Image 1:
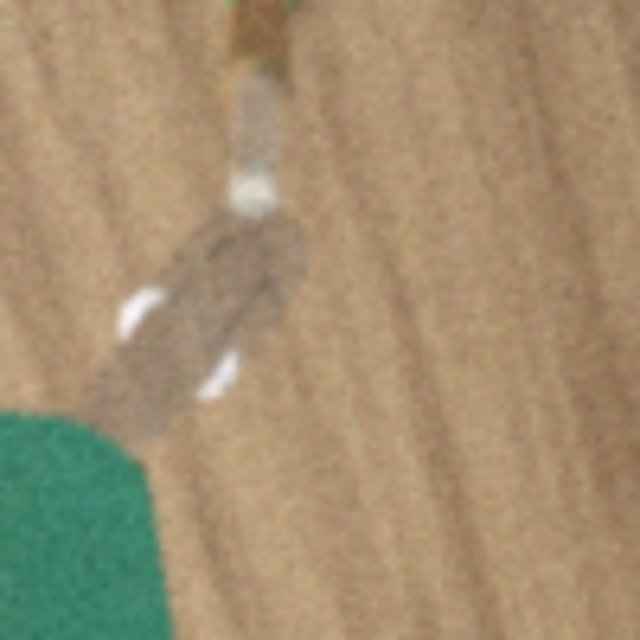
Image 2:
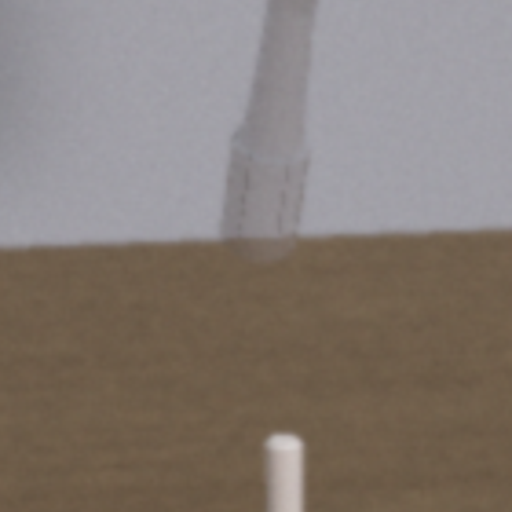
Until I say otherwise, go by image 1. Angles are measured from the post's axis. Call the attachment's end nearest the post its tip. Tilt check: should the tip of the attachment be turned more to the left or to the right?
left
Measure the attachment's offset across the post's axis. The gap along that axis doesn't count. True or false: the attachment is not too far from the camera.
True
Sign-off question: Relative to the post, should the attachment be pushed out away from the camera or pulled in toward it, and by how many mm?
Out away from the camera, 3.4 mm
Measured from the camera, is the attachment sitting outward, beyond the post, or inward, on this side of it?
Inward
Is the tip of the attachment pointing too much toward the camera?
Yes
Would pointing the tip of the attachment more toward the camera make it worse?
Yes
